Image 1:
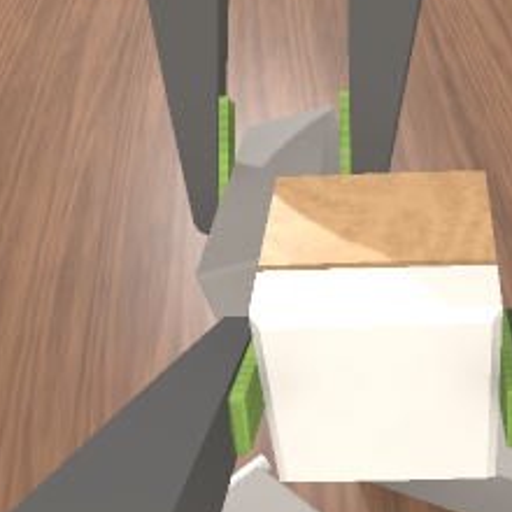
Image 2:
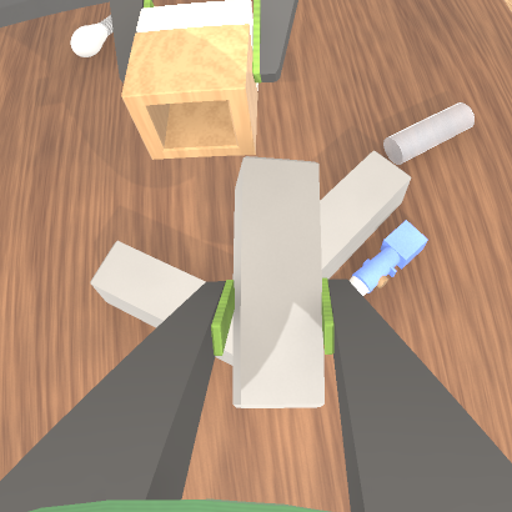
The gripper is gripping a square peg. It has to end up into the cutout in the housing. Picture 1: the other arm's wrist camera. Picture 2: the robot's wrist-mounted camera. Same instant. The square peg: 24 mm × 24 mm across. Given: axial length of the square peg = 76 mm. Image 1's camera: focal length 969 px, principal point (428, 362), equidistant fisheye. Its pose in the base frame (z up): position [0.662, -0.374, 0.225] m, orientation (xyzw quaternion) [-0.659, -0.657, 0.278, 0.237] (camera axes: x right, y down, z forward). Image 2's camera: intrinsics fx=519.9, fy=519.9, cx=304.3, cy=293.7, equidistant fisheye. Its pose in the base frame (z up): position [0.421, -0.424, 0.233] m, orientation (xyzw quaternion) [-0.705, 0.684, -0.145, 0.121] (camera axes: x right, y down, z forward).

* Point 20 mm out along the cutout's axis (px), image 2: (187, 182)
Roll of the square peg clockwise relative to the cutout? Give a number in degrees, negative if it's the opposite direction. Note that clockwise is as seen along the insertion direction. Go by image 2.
13
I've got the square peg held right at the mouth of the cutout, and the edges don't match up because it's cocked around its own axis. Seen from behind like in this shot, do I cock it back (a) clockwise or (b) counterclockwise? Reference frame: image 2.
b
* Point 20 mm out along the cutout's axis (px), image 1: (387, 199)
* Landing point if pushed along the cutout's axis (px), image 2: (274, 154)
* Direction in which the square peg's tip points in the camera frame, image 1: [0.02, 0.61, -0.79]
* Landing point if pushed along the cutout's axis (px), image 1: (265, 334)
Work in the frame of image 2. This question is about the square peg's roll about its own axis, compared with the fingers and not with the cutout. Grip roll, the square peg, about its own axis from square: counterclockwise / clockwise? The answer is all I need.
Clockwise
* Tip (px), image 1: (269, 311)
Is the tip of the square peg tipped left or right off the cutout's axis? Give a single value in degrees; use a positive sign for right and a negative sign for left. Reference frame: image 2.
-1
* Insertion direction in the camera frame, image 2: [-0.02, -0.96, 0.28]
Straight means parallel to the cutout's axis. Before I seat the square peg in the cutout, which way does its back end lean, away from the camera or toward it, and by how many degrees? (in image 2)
Away from the camera, by 5 degrees.
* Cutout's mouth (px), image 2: (193, 127)
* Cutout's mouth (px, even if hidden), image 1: (385, 256)
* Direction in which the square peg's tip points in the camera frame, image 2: [-0.02, -0.98, 0.21]
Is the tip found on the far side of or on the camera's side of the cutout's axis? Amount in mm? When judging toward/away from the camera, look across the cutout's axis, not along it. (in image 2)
14 mm to the far side
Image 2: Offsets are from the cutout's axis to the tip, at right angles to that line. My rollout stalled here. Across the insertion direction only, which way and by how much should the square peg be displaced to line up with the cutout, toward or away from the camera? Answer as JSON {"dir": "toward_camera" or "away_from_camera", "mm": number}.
{"dir": "toward_camera", "mm": 14}
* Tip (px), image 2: (274, 173)
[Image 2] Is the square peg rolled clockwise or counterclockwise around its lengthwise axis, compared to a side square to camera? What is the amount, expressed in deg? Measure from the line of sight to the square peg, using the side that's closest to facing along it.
10° clockwise
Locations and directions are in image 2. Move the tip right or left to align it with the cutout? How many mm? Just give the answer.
27 mm left
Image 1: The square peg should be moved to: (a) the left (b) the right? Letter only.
b
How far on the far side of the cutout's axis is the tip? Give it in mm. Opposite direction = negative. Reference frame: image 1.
22
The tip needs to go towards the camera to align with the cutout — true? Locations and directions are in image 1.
Yes
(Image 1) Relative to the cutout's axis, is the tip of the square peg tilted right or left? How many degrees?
1° left
